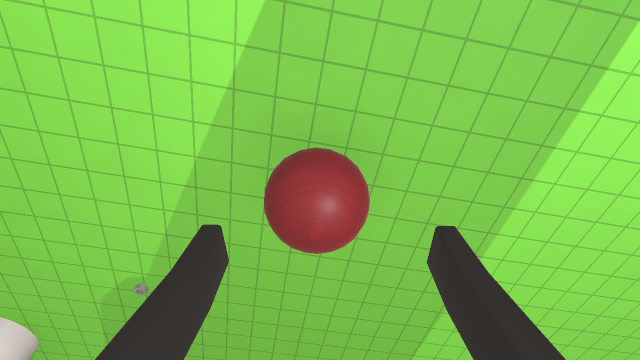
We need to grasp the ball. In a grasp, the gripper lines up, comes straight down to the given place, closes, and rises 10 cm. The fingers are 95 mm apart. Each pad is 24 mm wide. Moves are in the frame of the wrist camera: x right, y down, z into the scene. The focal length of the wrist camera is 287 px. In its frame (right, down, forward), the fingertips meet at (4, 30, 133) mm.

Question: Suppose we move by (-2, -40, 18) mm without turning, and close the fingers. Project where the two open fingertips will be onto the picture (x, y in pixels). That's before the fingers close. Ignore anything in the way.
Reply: (232, 162) and (414, 162)

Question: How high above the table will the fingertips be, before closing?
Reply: 39 mm

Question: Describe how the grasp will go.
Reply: It slips out as the fingers close.

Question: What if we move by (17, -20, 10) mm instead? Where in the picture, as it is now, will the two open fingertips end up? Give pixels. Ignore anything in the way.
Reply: (265, 201) and (457, 201)

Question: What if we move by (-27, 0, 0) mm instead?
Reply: (166, 244) and (371, 245)

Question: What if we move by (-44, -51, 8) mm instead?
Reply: (142, 138) and (335, 138)
